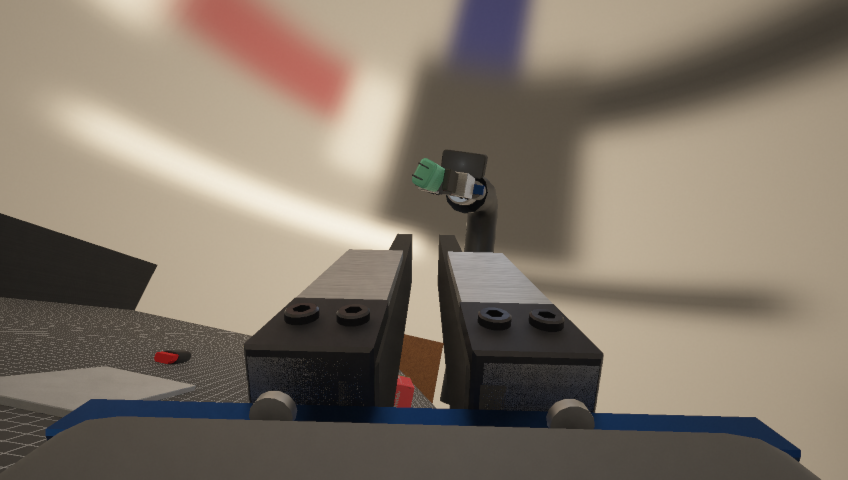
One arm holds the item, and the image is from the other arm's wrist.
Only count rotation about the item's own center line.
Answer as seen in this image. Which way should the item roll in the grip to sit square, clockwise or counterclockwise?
counterclockwise
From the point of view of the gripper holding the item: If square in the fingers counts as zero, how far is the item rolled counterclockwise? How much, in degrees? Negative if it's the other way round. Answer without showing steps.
+20
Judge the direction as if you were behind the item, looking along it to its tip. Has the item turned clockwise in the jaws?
no
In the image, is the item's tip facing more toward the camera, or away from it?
toward
